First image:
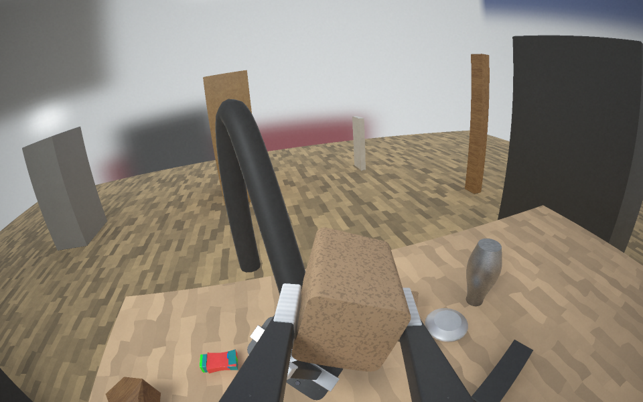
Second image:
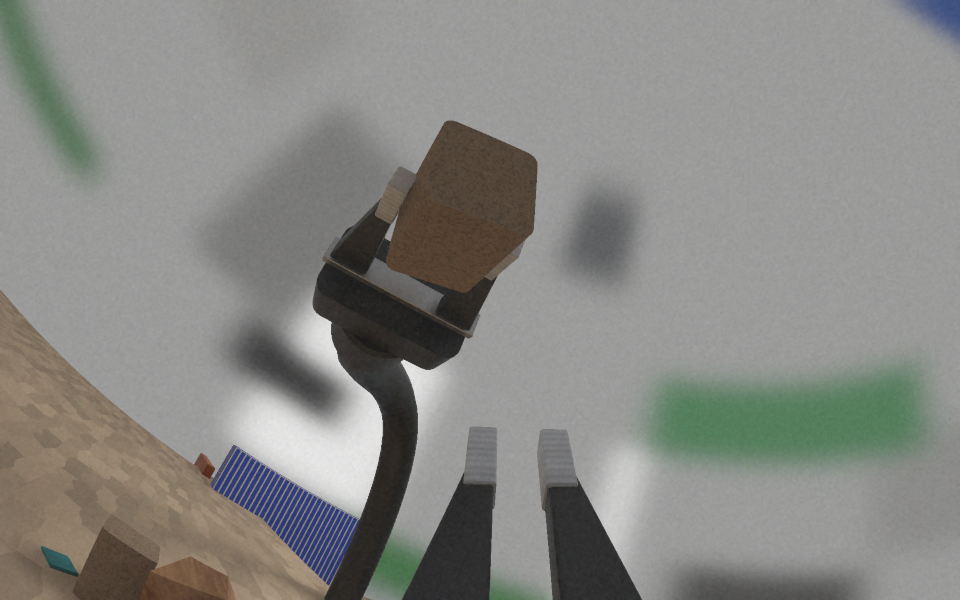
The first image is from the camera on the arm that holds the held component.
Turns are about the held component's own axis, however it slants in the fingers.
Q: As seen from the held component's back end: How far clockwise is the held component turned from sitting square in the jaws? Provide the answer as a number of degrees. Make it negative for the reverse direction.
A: 12
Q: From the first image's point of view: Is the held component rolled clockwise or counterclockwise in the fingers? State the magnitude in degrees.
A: Clockwise, 12 deg
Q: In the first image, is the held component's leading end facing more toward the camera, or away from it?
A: Away
